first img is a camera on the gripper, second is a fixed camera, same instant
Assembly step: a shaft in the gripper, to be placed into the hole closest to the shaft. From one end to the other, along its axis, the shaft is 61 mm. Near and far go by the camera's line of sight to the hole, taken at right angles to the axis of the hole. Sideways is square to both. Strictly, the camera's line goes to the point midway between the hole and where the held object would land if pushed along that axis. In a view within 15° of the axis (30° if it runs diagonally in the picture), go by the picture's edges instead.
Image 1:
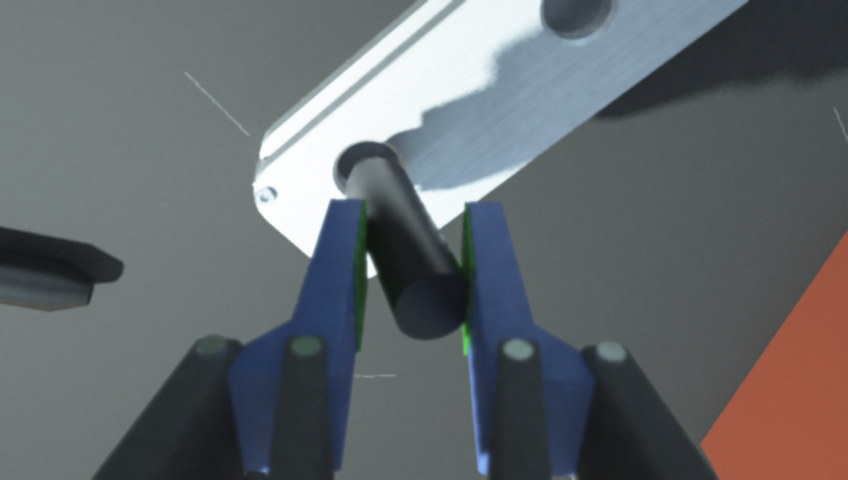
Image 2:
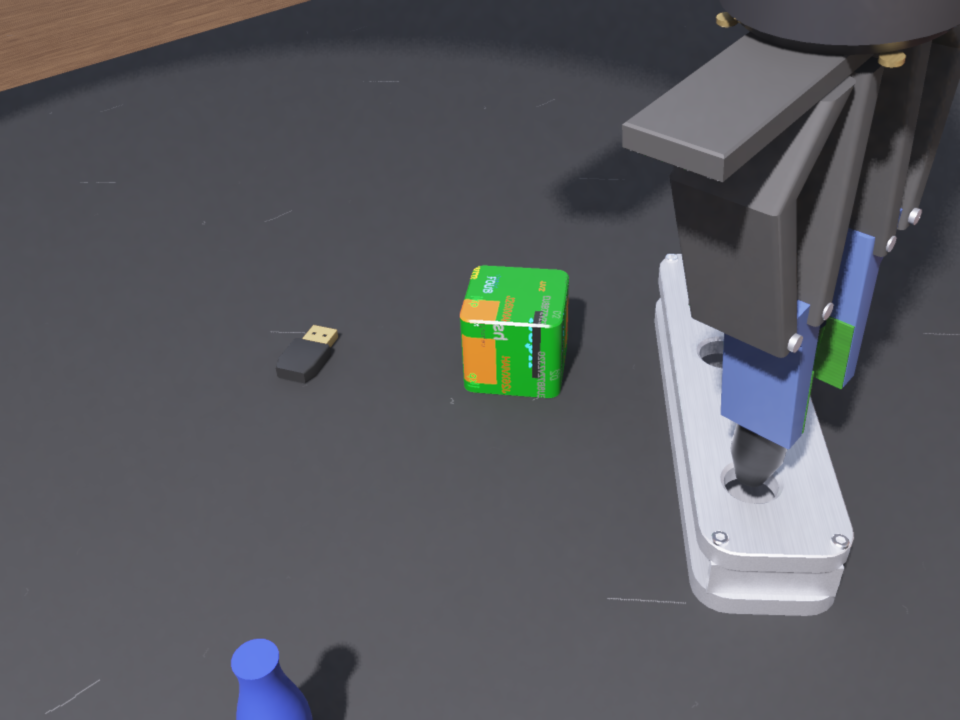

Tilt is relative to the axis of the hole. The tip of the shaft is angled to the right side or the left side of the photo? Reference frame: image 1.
It is angled to the left side.

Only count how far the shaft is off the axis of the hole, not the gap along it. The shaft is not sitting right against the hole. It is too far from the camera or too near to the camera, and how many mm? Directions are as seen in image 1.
Too near to the camera, by 0.9 mm.

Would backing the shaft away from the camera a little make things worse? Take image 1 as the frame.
No

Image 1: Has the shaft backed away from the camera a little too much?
No
